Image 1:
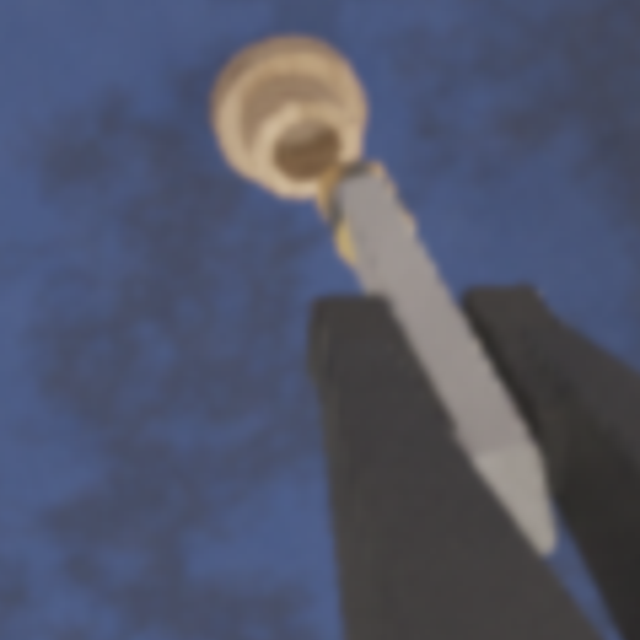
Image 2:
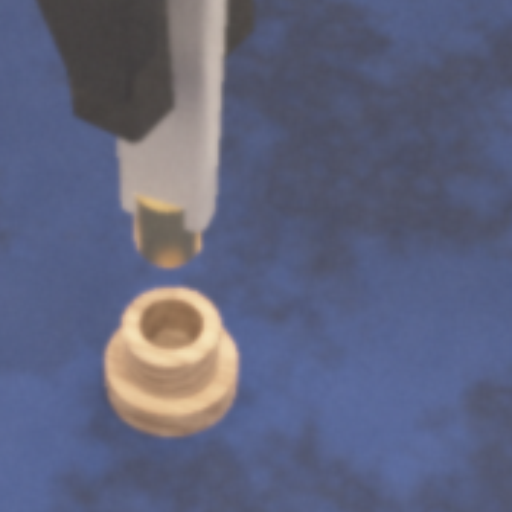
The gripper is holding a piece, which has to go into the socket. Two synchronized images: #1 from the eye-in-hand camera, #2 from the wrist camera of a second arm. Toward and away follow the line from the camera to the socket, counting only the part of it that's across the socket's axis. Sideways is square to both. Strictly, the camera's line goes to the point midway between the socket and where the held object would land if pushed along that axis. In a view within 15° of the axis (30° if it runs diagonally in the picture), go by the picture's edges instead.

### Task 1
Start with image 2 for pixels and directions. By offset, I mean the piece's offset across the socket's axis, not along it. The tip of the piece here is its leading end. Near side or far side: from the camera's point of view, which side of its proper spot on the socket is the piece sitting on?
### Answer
Far side
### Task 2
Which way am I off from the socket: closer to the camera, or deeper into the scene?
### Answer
Deeper into the scene.
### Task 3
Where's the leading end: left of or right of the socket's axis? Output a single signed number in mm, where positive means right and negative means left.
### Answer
-0.2
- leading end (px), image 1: (351, 189)
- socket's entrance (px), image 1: (306, 151)
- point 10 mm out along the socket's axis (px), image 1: (330, 200)
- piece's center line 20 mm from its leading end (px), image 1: (409, 303)
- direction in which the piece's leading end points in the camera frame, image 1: [-0.04, -0.46, 0.89]
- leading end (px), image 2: (168, 243)
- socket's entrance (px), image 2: (171, 324)
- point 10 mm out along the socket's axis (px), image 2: (170, 264)
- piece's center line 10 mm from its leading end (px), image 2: (168, 176)
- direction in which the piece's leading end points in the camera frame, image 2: [-0.01, 0.52, 0.85]
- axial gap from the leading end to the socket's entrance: 10.8 mm
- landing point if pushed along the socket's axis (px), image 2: (169, 307)
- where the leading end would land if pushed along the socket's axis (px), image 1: (324, 136)
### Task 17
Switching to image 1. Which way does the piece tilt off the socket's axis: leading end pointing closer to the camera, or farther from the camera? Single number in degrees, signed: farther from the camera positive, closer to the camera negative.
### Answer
0
